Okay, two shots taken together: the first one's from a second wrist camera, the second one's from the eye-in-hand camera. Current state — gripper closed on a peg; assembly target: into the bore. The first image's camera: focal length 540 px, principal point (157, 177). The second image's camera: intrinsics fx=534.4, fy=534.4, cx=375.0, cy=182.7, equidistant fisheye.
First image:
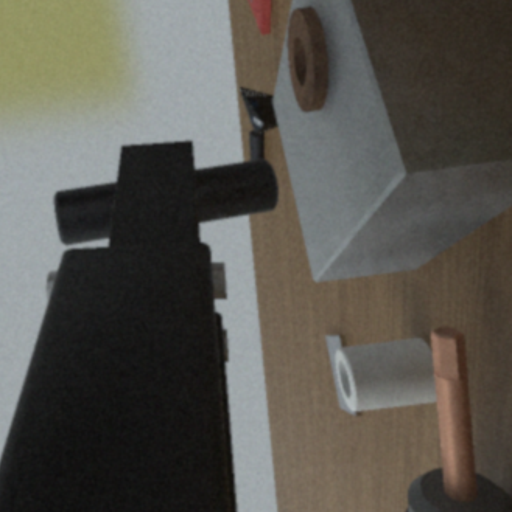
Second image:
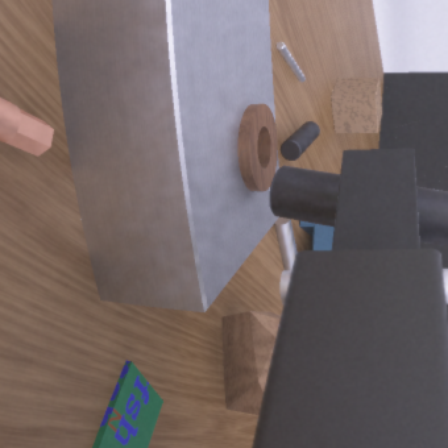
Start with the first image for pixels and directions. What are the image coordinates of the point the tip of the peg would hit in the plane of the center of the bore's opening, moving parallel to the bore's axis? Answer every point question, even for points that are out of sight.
(332, 175)

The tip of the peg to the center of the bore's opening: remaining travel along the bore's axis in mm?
13.5 mm

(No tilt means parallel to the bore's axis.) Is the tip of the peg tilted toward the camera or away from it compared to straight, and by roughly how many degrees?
Away from the camera, 9°

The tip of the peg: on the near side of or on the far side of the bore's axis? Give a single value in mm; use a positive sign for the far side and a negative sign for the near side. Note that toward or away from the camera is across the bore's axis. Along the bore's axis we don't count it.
-16.8

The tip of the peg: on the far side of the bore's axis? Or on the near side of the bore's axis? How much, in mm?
near side, 16.8 mm

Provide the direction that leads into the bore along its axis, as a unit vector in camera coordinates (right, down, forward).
[0.99, -0.14, -0.05]

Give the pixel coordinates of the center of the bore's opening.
(299, 61)

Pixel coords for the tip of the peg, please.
(270, 184)

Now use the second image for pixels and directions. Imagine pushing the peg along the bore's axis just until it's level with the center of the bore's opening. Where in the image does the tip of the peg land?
(223, 189)

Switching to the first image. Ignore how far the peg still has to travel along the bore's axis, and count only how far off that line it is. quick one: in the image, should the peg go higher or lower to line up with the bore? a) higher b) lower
a

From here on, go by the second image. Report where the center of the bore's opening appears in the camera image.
(264, 147)

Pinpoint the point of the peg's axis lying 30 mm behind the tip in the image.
(407, 212)

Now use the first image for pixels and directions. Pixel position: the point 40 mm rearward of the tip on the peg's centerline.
(89, 213)

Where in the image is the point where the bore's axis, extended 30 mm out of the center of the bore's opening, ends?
(178, 79)

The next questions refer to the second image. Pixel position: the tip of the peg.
(277, 190)
